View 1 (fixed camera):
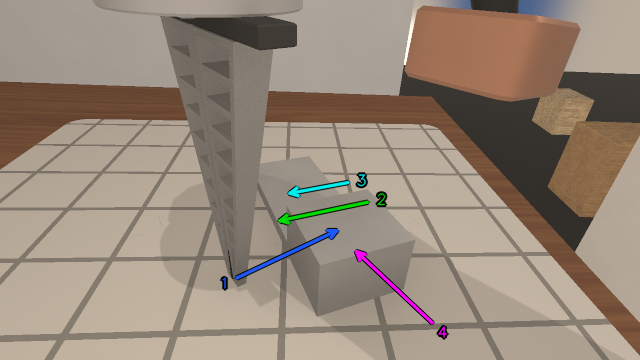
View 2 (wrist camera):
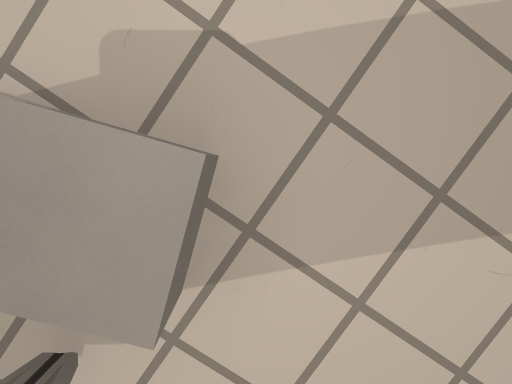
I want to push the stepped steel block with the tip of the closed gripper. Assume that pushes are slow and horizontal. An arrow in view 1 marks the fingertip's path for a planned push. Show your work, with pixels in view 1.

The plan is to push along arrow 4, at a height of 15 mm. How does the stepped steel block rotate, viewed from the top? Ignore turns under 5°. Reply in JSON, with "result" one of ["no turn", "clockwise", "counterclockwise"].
Center of mass: (326, 225)
Path: (432, 322) to (356, 251)
The line of the push goes through the center of mass.
That leaves almost no lever to turn it.
Answer: {"result": "no turn"}
